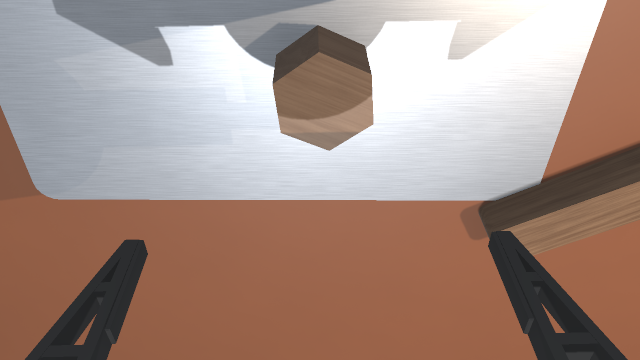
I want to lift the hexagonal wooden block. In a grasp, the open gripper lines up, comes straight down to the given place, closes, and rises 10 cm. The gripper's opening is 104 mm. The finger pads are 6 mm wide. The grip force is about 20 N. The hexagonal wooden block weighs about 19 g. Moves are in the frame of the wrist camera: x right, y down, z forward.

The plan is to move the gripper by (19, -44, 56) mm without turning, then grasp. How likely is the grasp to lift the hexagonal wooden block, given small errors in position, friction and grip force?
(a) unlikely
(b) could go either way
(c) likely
b
